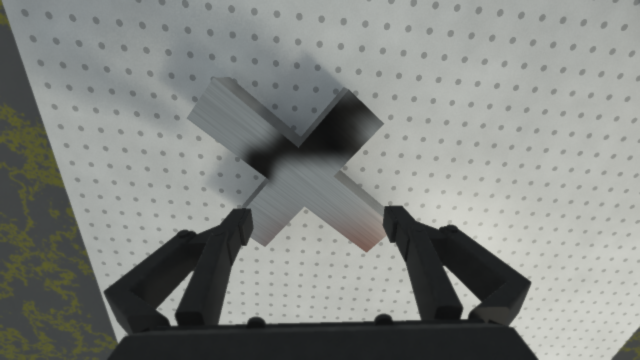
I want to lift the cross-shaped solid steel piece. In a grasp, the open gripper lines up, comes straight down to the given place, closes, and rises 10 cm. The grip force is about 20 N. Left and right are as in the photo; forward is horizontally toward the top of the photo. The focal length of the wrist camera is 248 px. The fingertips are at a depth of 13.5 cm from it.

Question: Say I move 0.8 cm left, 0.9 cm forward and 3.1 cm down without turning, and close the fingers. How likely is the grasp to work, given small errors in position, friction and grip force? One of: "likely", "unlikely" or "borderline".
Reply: borderline

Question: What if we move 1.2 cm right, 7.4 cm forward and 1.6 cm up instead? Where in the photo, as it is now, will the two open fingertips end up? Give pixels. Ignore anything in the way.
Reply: (255, 66) and (448, 64)

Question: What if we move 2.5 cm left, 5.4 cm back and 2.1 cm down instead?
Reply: (232, 269) and (333, 267)
